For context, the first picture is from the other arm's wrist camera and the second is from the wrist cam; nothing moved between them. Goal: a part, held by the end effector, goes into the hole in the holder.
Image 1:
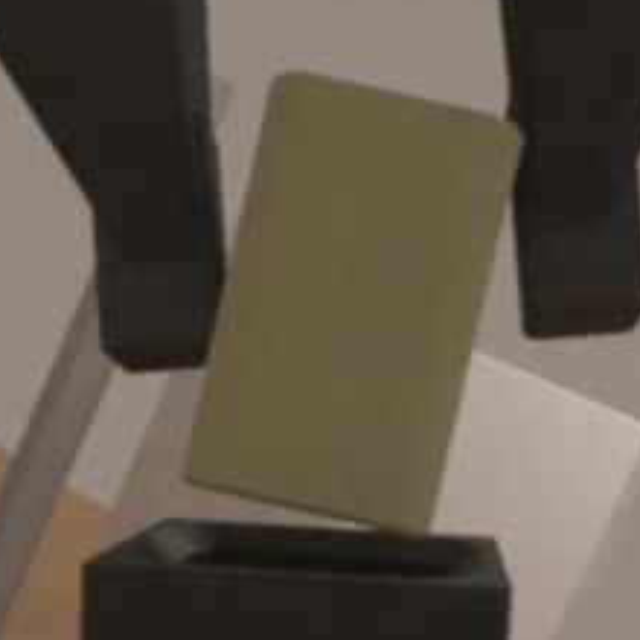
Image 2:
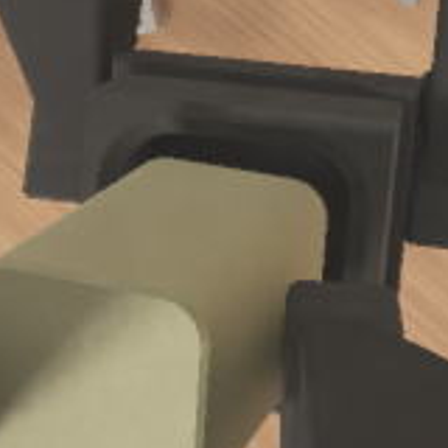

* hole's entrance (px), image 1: (315,548)
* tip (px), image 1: (310,511)
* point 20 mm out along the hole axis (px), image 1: (328,273)
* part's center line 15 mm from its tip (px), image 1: (356,312)
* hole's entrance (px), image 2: (225,257)
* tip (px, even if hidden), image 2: (225,263)
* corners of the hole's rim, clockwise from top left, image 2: (120,130), (353,156), (330,385), (105,353)
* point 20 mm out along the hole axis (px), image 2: (180,322)
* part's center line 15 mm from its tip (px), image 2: (159,325)
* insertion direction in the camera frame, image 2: [0.19, -0.14, 0.97]
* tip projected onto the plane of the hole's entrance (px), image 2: (230,255)
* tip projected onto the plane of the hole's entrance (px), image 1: (309,548)
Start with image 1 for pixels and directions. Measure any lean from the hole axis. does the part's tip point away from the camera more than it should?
no
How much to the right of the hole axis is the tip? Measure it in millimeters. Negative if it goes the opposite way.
-0.5
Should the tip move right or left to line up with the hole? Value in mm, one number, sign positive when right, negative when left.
0.5
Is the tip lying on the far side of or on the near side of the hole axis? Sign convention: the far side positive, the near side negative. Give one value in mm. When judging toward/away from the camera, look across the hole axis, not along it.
-0.2
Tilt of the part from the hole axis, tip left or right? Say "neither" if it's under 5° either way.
left
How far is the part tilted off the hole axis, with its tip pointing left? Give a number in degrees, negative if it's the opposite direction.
10
